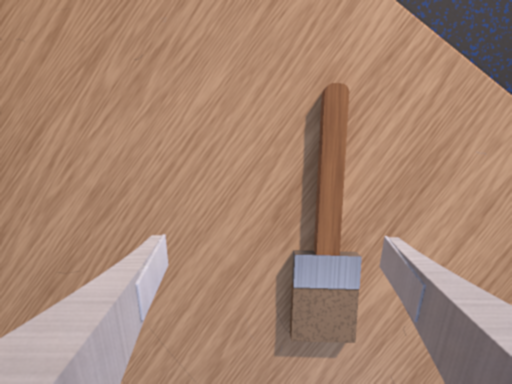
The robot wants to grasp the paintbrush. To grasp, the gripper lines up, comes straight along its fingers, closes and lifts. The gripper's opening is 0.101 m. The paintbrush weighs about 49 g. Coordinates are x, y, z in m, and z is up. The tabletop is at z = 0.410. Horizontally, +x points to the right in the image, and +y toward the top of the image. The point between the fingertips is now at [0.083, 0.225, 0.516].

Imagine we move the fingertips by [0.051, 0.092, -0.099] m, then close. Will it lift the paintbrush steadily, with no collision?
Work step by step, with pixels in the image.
Open fingertips: [267, 92] and [402, 94]
Their height above the table: 0.008 m
Way in: clear.
The fingers overlap it by 0.007 m from their tips.
Width at the pads: 0.017 m
Once gripped, the pads press on it head-on.
Weight: about 49 g
Center of mass: [326, 246]
The pads can hold that.
Answer: Yes.
